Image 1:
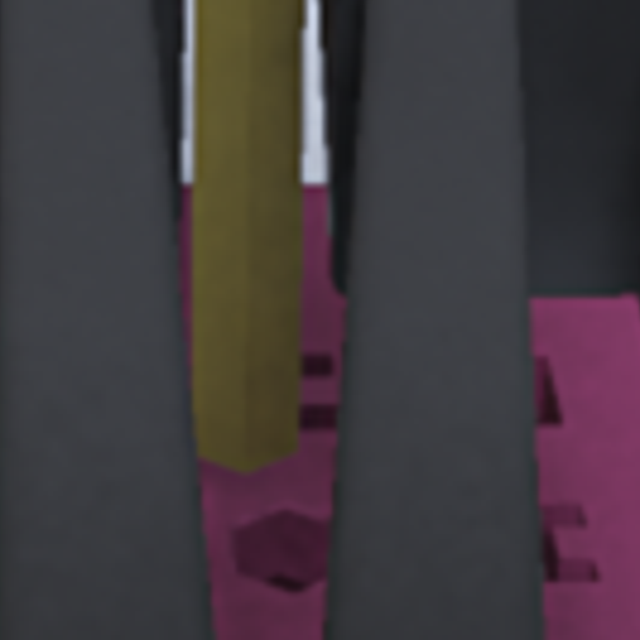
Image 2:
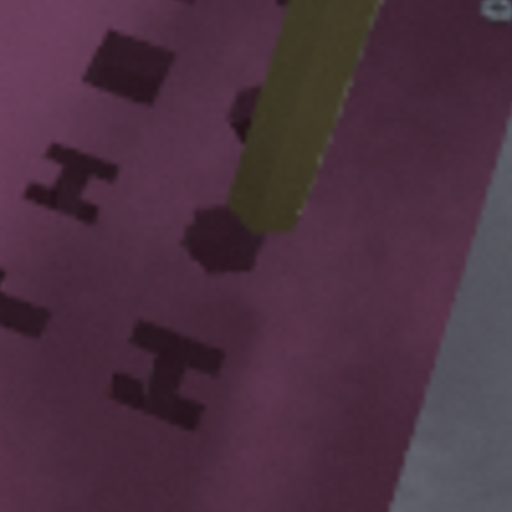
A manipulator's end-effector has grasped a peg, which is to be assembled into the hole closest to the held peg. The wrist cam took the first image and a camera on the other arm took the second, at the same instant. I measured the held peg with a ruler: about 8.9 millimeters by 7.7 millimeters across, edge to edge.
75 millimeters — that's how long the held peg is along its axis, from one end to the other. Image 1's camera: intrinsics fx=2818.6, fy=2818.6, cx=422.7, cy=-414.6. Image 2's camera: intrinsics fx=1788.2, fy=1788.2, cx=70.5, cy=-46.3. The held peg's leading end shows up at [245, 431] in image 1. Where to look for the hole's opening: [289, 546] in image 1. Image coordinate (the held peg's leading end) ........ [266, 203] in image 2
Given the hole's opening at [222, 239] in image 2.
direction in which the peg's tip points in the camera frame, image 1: [-0.03, 0.91, 0.40]
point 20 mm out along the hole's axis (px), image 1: [305, 320]
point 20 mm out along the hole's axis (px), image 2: [246, 134]
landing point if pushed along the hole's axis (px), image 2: [253, 253]
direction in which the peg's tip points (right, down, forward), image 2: [-0.12, 0.68, 0.72]
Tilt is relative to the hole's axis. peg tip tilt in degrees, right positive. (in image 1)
2.4
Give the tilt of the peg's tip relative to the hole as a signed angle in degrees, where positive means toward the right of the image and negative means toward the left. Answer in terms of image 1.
+2.4°
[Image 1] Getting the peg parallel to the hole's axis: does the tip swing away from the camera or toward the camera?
toward
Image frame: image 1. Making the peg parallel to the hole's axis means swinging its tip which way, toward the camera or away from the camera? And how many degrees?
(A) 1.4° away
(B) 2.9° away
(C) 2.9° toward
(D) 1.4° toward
C
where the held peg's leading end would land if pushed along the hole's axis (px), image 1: [238, 543]
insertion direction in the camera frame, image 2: [-0.06, 0.66, 0.75]
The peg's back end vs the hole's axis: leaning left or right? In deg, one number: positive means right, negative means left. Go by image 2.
3.0
